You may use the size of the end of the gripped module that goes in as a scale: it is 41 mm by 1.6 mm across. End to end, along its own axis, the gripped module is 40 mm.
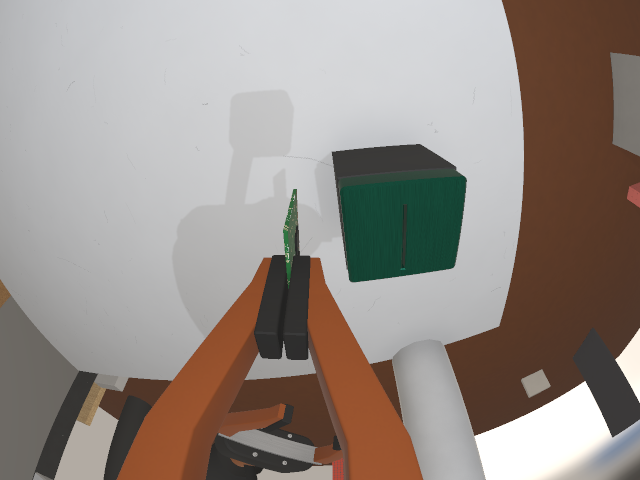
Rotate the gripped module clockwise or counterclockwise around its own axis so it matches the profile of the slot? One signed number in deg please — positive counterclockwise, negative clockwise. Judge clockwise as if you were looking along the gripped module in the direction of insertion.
8
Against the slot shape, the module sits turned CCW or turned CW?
CW
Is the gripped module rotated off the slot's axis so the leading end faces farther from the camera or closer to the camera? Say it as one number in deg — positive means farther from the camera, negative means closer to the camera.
0
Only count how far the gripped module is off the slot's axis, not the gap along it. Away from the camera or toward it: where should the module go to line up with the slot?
Away from it
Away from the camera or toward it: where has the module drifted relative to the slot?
Toward it
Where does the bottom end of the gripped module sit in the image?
(296, 226)
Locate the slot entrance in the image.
(404, 239)
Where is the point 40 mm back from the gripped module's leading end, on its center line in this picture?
(289, 276)
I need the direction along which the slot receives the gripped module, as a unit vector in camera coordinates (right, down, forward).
[0.00, -0.52, 0.85]
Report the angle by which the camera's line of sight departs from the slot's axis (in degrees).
36°
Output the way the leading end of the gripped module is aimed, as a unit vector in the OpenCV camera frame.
[0.00, -0.52, 0.85]
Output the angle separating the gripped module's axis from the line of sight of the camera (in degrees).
29°
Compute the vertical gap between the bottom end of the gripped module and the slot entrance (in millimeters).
1.7 mm
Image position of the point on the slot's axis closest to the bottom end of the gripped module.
(405, 240)
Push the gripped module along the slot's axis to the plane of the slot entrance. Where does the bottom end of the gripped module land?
(297, 225)
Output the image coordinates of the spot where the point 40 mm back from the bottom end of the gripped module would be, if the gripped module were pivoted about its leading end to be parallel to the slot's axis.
(289, 276)
